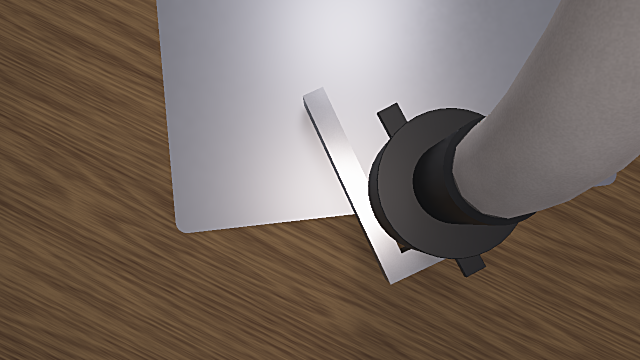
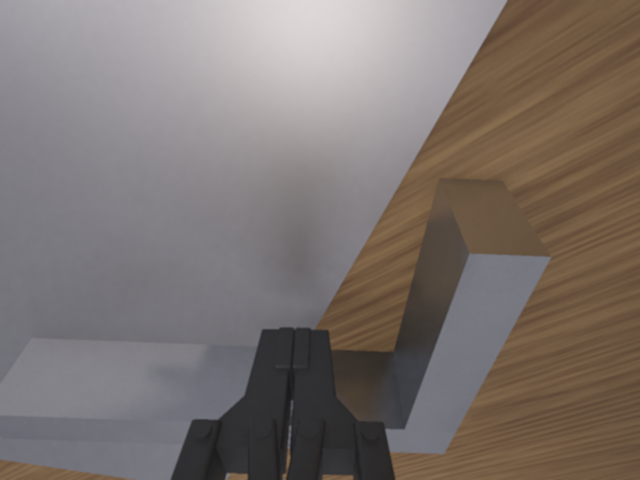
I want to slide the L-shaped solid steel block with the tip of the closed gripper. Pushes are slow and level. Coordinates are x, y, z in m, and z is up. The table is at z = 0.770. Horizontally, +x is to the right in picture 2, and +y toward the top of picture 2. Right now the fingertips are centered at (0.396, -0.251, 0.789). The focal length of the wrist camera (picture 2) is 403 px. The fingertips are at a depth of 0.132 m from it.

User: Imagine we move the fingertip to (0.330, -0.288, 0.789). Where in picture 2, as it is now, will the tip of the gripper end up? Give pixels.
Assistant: (128, 400)

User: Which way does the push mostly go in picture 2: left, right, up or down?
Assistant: left

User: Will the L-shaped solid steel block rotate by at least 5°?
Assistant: Yes.
